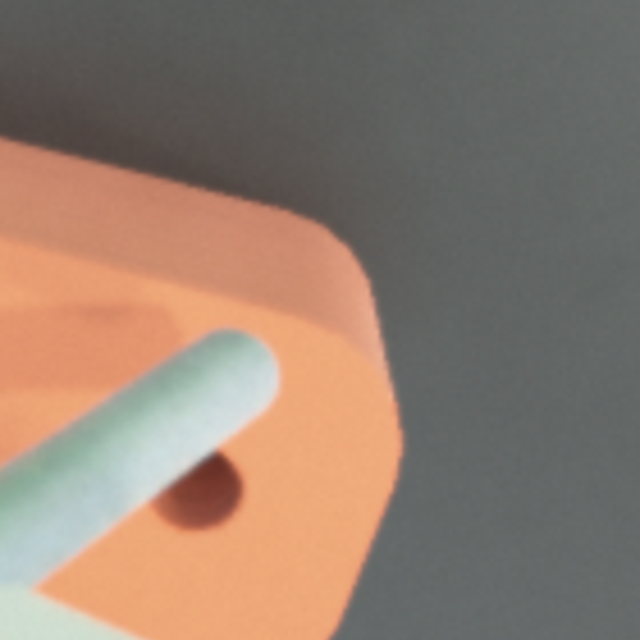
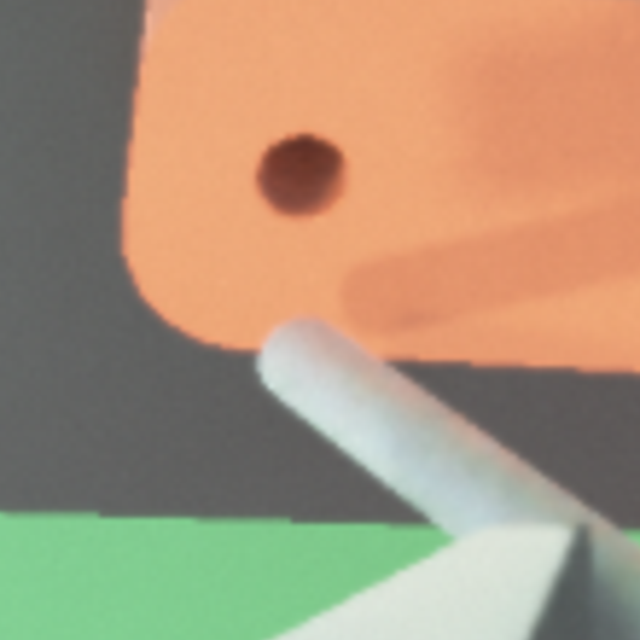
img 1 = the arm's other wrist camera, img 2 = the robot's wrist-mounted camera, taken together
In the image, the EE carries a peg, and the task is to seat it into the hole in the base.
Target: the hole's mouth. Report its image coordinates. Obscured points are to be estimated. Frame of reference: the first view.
[192, 489]
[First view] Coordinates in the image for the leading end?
[230, 373]
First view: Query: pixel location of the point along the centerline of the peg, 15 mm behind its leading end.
[128, 446]
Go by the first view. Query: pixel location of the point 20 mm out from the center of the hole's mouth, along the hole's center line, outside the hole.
[184, 617]
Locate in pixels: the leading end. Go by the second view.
[301, 357]
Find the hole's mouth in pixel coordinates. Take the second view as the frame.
[303, 177]
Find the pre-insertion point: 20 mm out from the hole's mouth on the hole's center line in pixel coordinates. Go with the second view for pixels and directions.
[313, 276]
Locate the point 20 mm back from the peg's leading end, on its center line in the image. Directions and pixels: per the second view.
[428, 453]
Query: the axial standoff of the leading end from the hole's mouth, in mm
7.0 mm
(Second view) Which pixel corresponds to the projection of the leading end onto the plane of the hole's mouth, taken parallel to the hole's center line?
[298, 320]
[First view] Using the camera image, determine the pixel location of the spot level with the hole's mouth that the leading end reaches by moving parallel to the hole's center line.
[231, 339]
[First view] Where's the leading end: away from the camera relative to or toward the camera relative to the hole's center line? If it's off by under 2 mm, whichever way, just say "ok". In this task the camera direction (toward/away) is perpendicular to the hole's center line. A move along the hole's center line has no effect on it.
toward
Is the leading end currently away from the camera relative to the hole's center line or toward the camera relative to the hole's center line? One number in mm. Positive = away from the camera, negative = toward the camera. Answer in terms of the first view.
-10.3
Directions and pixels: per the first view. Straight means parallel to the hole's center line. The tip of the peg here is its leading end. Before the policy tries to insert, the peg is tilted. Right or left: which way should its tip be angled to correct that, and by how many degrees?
Left, 20.3 degrees
